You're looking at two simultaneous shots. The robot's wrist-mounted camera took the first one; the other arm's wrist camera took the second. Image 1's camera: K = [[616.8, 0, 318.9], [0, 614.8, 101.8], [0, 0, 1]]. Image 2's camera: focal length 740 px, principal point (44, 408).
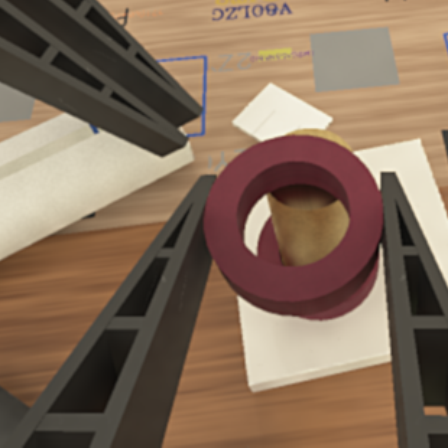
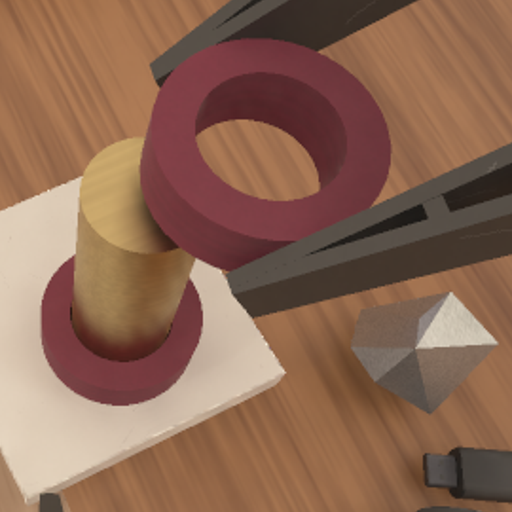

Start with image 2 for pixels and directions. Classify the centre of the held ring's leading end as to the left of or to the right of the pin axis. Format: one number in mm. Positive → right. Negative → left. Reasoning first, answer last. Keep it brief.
Bottom at (249, 178), pin at (147, 193)
Gap along the axis ≈ 1.0 mm
Pushed straight on, it lands at (248, 181)
Its miss has a component of 92.2 px right
Scale that way ≈ 5.82 px/mm
Offset = 92.2 / 5.82 = 15.8 mm
Answer: 15.8

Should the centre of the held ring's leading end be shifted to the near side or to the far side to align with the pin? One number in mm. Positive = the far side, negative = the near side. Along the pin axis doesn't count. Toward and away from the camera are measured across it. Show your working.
Image 2: bottom at (249, 178), pin at (147, 193)
Image 1: bottom at (297, 231), pin at (308, 167)
Let g be the gap along the axis, d the offset away from image 2's camera, and s the offset to the right in image 2
s ≈ 15.8 mm
In image 2 it looks 5.6 mm out along the axis: 0.57 g + 0.82 d - 0.09 s = 5.6
In image 1 it looks -14.2 mm out along the axis: 0.51 g - 0.55 d - 0.66 s = -14.2
Solving: g = 1.1 mm, d = 7.8 mm
Answer: -7.8

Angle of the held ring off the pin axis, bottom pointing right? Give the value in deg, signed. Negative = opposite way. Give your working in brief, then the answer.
Bottom at (249, 178)
10 mm back along its center line: (268, 139)
If it were straight, that would be at (265, 140)
The difference has a component of 2.8 px right
At about 6.37 px/mm, that's 2.8 / 6.37 = 0.4 mm
Its top leans asin(0.4 / 10) = 2° that way, so its bottom points left
Answer: -2

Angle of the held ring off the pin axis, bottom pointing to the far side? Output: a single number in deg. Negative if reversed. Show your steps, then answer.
Bottom at (249, 178)
10 mm back along its center line: (268, 139)
If it were straight, that would be at (265, 140)
The difference has a component of 1.0 px to the far side
At about 5.22 px/mm, that's 1.0 / 5.22 = 0.2 mm
Its top leans asin(0.2 / 10) = 1° that way, so its bottom points to the near side
Answer: -1
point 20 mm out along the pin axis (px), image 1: (303, 120)
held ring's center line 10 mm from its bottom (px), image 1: (293, 213)
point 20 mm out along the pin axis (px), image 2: (164, 113)
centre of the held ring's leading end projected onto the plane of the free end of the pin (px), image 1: (298, 233)
